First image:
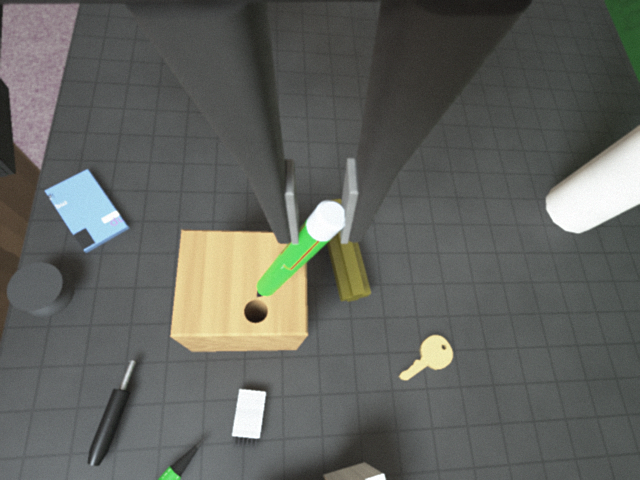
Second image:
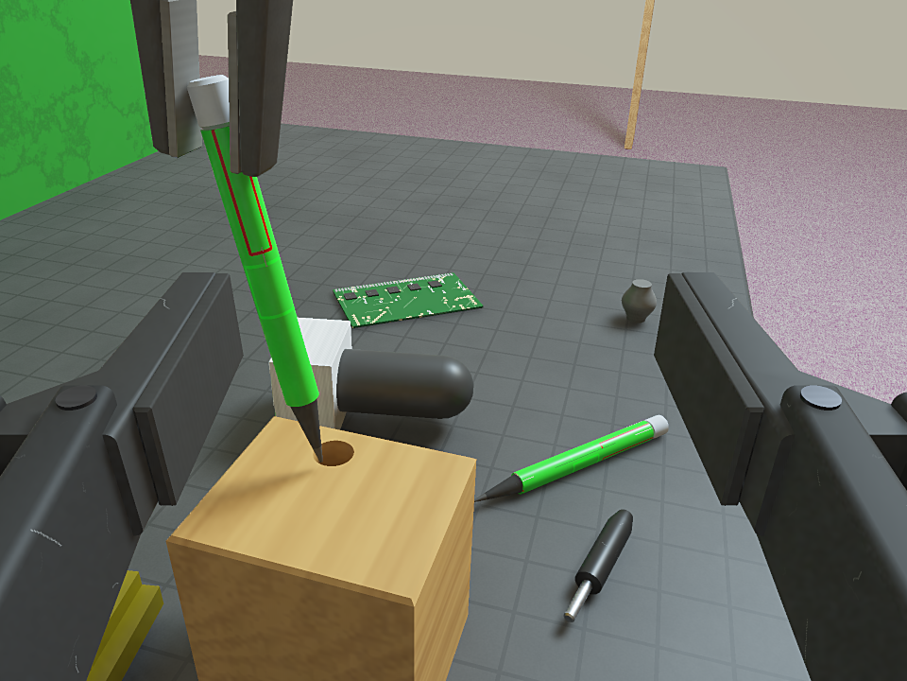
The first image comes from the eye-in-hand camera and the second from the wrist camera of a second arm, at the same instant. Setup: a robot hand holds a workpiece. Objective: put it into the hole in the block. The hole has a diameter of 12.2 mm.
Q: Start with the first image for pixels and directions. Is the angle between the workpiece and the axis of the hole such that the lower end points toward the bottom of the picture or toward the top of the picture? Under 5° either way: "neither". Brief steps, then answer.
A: Lower end at (257, 296)
50 mm back along its center line: (282, 269)
If it were straight, that would be at (256, 267)
The difference has a component of 0.2 px toward the bottom of the picture
At about 2.39 px/mm, that's 0.2 / 2.39 = 0.1 mm
Its top leans asin(0.1 / 50) = 0° that way
=> neither
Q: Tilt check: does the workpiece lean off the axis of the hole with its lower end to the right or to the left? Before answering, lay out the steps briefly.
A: Lower end at (257, 296)
50 mm back along its center line: (282, 269)
If it were straight, that would be at (256, 267)
The difference has a component of 25.4 px to the right
At about 2.52 px/mm, that's 25.4 / 2.52 = 10.1 mm
Its top leans asin(10.1 / 50) = 12° that way, so its lower end points to the left
=> left
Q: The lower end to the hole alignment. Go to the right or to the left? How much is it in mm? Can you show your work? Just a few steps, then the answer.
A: Lower end at (257, 296), hole at (256, 311)
Gap along the axis ≈ 2.3 mm
Pushed straight in, it lands at (257, 297)
Its miss has a component of 0.5 px to the right
Scale that way ≈ 1.97 px/mm
Offset = 0.5 / 1.97 = 0.3 mm
=> 0.3 mm left
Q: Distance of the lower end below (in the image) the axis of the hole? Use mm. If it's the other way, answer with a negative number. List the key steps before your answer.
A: Lower end at (257, 296), hole at (256, 311)
Gap along the axis ≈ 2.3 mm
Pushed straight in, it lands at (257, 297)
Its miss has a component of 13.7 px toward the top of the picture
Scale that way ≈ 1.93 px/mm
Offset = 13.7 / 1.93 = 7.1 mm
=> -7.1
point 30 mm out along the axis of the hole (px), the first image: (255, 297)
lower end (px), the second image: (321, 461)
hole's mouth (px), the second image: (333, 453)
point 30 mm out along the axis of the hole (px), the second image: (327, 367)
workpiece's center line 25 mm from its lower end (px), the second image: (299, 387)
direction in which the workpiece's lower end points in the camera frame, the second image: [0.17, 0.88, 0.44]
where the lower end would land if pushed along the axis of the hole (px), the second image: (321, 467)
